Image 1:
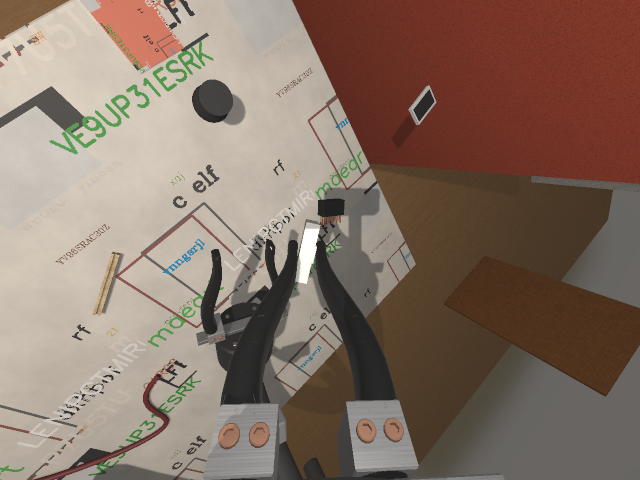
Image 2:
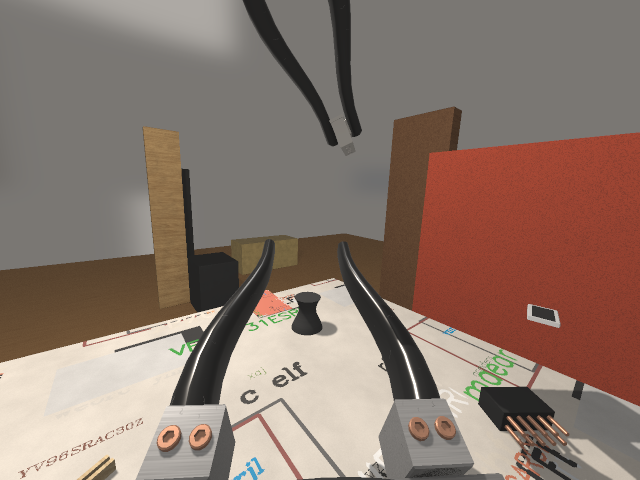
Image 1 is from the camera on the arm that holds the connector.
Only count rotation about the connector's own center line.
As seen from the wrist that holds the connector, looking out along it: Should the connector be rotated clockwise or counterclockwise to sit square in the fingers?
Counterclockwise

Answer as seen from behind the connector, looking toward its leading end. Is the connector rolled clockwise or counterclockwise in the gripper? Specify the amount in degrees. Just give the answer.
Clockwise, 10.3°

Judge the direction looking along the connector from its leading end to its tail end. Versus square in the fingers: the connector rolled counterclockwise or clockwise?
Counterclockwise
